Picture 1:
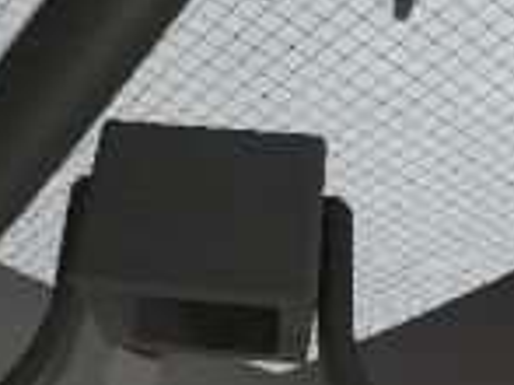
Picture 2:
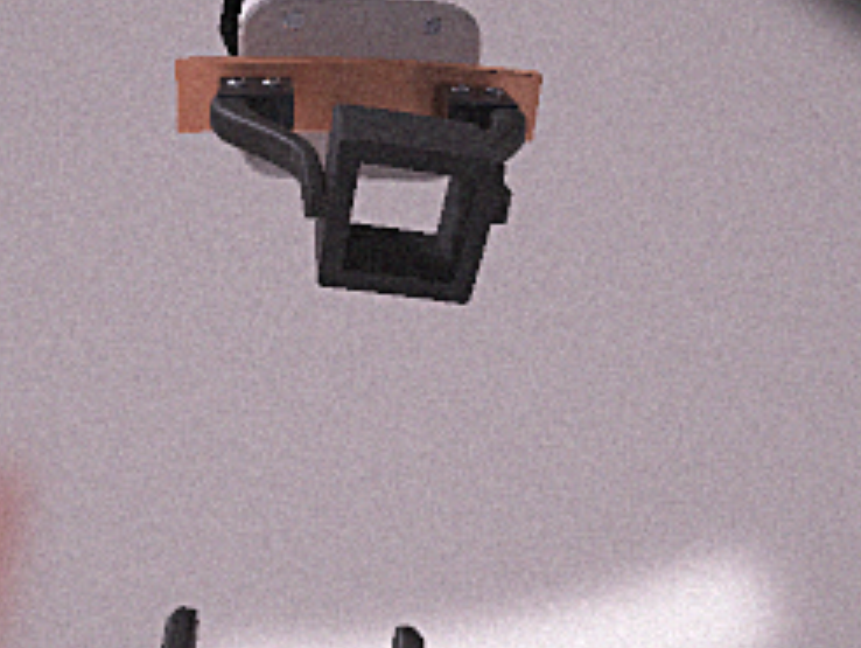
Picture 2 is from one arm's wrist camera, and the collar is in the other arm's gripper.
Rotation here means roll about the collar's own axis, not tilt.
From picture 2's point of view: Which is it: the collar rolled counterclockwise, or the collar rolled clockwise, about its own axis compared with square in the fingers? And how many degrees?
clockwise, 6 degrees

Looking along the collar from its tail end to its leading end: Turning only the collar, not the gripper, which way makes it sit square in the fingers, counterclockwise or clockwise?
clockwise
